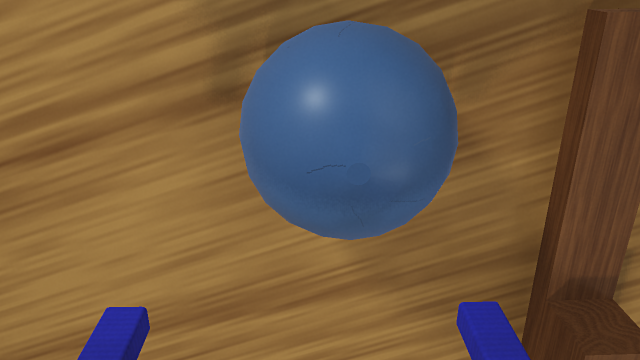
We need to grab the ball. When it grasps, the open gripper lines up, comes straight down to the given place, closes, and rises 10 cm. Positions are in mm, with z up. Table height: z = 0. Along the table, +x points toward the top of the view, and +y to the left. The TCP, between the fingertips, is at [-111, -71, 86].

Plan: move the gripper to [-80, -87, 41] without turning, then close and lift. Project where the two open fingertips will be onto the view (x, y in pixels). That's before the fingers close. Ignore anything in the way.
[230, 140] and [476, 139]

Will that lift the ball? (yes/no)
yes
